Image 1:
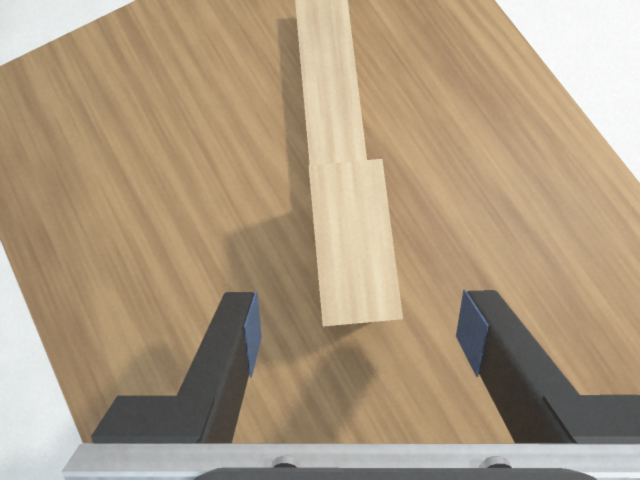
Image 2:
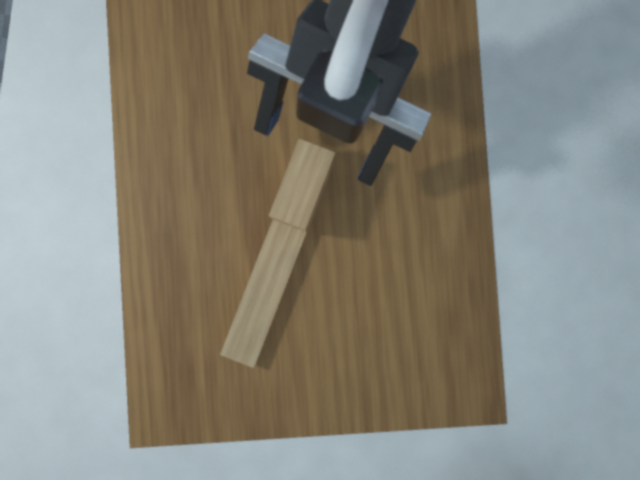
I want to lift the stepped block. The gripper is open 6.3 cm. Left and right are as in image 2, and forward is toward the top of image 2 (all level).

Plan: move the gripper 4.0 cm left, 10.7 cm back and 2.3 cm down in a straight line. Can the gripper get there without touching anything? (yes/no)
yes
